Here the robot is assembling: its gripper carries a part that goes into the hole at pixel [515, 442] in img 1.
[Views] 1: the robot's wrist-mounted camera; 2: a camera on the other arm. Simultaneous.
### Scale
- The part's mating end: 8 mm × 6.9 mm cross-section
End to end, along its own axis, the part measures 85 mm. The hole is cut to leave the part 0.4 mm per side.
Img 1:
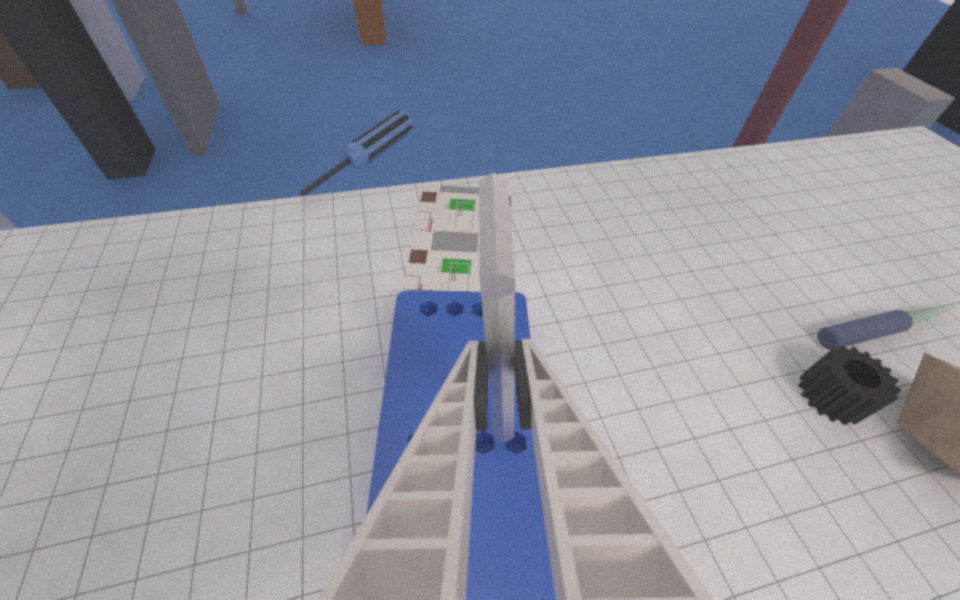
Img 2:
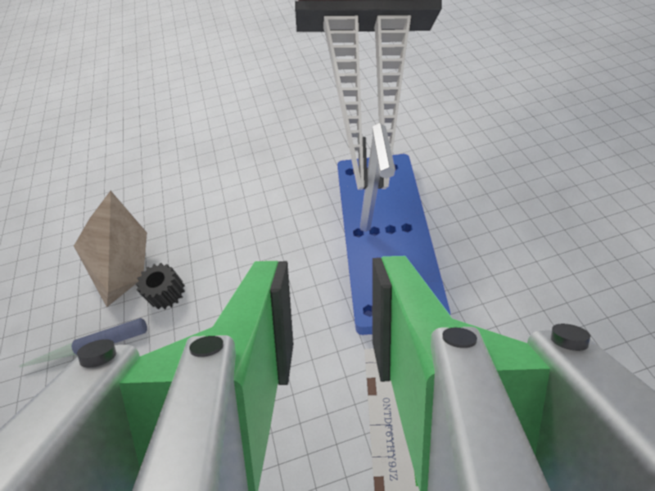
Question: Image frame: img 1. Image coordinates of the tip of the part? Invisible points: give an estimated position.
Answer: [503, 432]
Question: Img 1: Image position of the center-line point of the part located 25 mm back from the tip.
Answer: [502, 398]
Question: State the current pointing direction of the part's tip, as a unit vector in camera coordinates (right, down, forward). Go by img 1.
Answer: [0.06, 0.64, 0.77]
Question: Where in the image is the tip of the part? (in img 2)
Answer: [365, 227]
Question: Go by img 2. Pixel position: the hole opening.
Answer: [358, 232]
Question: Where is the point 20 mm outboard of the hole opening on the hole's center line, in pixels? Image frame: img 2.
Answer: [357, 215]
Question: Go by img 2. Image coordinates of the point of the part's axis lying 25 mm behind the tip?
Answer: [368, 204]
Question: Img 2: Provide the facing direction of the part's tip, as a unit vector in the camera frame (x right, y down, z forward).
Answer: [-0.02, 0.57, 0.82]
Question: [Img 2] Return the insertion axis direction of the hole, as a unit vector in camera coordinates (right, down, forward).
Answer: [0.08, 0.56, 0.82]
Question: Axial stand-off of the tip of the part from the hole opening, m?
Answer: 0.006 m
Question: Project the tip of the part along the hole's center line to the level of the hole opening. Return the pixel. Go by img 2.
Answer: [365, 233]
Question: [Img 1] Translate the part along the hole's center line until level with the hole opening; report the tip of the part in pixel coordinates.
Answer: [502, 439]
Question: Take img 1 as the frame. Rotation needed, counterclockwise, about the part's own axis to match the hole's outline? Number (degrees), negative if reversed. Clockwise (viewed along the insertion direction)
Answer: 1
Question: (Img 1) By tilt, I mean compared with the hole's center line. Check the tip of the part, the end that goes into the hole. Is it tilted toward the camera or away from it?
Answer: Away from it
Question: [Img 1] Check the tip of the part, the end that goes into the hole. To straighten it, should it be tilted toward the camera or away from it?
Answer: Toward the camera
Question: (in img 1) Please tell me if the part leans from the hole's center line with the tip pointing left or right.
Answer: right
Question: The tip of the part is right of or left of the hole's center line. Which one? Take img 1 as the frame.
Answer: left
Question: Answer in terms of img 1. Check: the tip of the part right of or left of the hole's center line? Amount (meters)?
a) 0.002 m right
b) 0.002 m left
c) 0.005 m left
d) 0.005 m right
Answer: c
